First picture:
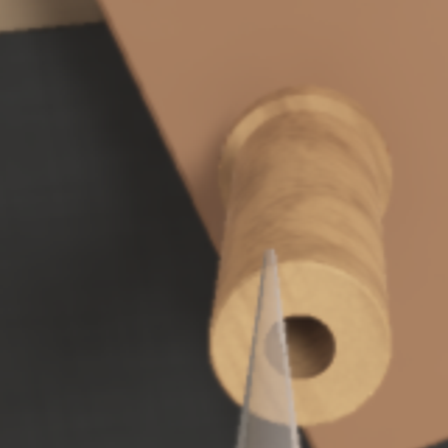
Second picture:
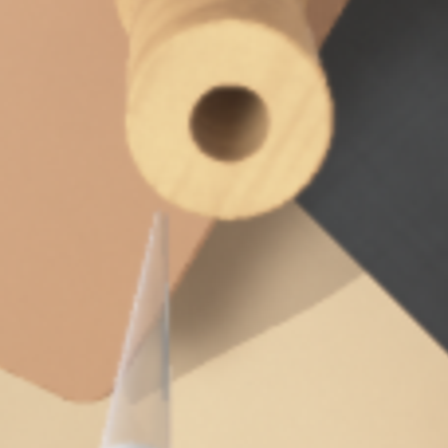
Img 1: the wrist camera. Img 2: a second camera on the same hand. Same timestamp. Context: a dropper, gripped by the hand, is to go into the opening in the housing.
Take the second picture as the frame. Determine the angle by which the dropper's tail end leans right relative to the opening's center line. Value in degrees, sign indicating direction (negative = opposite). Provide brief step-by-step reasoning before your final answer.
Leading end at [160, 216]
30 mm back along its center line: [147, 343]
If it were straight, that would be at [162, 343]
The difference has a component of 15.2 px left
At about 11.99 px/mm, that's 15.2 / 11.99 = 1.3 mm
Its tail end leans asin(1.3 / 30) = 2° that way, so its leading end points right
=> -2

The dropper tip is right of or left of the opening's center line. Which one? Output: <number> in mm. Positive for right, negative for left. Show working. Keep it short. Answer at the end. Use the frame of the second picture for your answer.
Leading end at [160, 216], opening at [229, 123]
Gap along the axis ≈ 0.2 mm
Pushed straight in, it lands at [160, 215]
Its miss has a component of 75.2 px left
Scale that way ≈ 10.31 px/mm
Offset = 75.2 / 10.31 = 7.3 mm
=> -7.3

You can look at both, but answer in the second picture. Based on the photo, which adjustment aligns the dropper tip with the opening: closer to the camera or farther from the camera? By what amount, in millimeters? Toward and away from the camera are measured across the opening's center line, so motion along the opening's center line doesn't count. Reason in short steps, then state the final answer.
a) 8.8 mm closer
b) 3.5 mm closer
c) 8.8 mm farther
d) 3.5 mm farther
The second picture: leading end at [160, 216], opening at [229, 123]
The first picture: leading end at [269, 253], opening at [300, 347]
Let g be the gap along the axis, d the offset away from the second picture's camera, and s the offset to the right in the second picture
s ≈ -7.3 mm
In the second picture it looks 8.0 mm out along the axis: 0.31 g + 0.95 d + 0.06 s = 8.0
In the first picture it looks -9.8 mm out along the axis: 0.42 g - 0.49 d + 0.76 s = -9.8
Solving: g = 0.2 mm, d = 8.8 mm
=> a
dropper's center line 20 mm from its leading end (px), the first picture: [269, 325]
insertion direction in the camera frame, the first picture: [0.00, -0.47, 0.88]
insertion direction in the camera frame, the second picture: [-0.01, -0.46, 0.89]
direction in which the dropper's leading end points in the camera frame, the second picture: [0.04, -0.46, 0.89]
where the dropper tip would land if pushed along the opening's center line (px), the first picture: [269, 252]
